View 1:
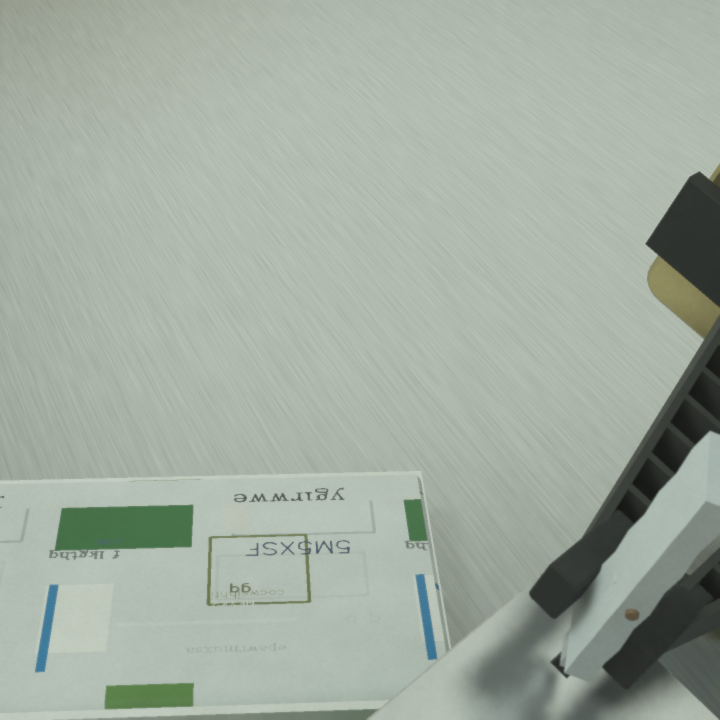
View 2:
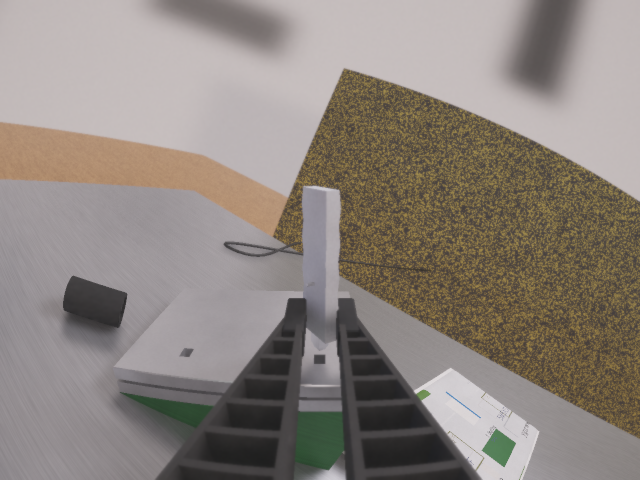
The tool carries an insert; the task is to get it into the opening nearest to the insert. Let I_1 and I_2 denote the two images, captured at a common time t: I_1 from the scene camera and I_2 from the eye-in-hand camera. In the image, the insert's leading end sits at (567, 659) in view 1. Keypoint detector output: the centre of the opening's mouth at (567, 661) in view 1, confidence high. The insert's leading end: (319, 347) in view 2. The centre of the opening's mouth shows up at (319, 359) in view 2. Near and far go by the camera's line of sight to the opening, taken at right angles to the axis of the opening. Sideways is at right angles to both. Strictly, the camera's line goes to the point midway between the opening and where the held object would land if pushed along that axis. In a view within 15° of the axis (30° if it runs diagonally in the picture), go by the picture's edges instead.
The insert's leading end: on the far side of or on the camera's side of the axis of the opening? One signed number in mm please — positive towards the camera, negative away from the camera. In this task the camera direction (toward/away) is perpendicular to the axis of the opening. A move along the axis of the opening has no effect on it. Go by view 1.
2.7

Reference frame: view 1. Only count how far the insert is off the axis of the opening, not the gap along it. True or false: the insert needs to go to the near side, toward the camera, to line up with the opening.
False

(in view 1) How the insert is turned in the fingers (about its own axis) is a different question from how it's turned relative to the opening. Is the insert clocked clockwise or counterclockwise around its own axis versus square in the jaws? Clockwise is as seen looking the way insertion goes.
Counterclockwise

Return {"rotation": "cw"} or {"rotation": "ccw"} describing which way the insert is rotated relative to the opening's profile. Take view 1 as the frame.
{"rotation": "ccw"}

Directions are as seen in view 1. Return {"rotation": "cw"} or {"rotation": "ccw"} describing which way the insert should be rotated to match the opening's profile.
{"rotation": "cw"}

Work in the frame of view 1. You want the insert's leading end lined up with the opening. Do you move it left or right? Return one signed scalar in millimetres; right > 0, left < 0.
0.3

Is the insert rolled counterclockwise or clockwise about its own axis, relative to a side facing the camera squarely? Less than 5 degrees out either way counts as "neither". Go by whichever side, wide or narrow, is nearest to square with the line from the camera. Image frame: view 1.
Counterclockwise
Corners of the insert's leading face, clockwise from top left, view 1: (561, 649), (574, 653), (572, 670), (559, 665)
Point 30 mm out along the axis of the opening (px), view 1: (637, 575)
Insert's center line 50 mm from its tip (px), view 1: (692, 506)
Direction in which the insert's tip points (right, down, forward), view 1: [-0.31, 0.64, 0.70]
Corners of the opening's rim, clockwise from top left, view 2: (313, 354), (325, 354), (325, 363), (313, 363)
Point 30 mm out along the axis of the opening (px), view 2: (319, 286)
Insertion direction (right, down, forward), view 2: [0.00, 0.97, 0.25]
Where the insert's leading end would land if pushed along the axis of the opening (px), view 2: (319, 355)
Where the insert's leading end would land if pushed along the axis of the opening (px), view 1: (559, 668)
